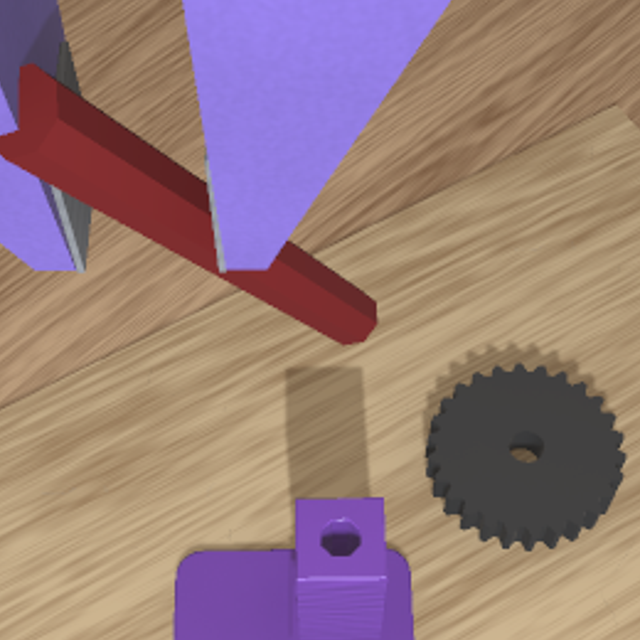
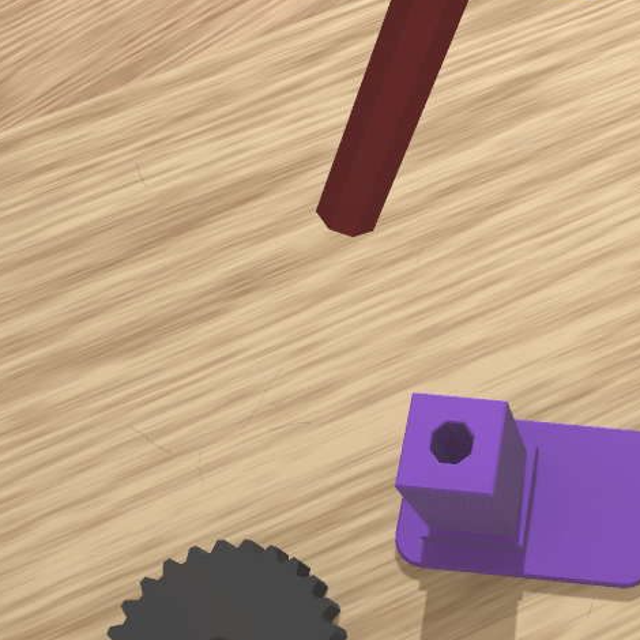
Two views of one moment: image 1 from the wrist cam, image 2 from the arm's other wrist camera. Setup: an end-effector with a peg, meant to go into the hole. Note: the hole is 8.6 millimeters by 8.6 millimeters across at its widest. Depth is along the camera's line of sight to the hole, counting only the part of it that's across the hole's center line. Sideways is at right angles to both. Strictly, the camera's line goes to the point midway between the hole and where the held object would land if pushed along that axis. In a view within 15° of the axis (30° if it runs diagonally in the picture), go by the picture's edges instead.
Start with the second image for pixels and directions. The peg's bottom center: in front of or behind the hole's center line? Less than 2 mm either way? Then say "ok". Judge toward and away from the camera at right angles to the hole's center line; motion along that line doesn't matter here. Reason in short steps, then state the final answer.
The second image: bottom at (347, 212), hole at (451, 442)
The first image: bottom at (351, 317), hole at (340, 537)
Let g be the gap along the axis, d the offset away from the second image's camera, and s the offset to the right in the second image
s ≈ 3.3 mm
In the second image it looks 33.9 mm out along the axis: 0.33 g + 0.95 d - 0.02 s = 33.9
In the first image it looks 32.5 mm out along the axis: 0.42 g - 0.7 d - 0.58 s = 32.5
Solving: g = 89.6 mm, d = 4.6 mm
=> behind
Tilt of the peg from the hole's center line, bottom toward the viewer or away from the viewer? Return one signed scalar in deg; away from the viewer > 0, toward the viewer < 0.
-1
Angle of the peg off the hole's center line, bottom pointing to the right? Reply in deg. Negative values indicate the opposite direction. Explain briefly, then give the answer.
Bottom at (347, 212)
30 mm back along its center line: (410, 47)
If it were straight, that would be at (281, 89)
The difference has a component of 135.8 px to the right
At about 8.75 px/mm, that's 135.8 / 8.75 = 15.5 mm
Its top leans asin(15.5 / 30) = 31° that way, so its bottom points to the left
=> -31
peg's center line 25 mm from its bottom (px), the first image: (278, 272)
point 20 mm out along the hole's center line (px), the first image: (342, 496)
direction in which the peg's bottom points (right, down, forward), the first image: [0.42, 0.05, 0.91]
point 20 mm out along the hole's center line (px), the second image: (433, 412)
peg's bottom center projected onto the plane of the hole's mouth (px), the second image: (454, 414)
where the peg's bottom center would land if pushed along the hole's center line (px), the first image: (343, 562)
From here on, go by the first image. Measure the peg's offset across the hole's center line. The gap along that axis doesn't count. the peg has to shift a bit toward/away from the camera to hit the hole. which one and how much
away, 5.9 mm
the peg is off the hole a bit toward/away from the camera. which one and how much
toward, 5.9 mm
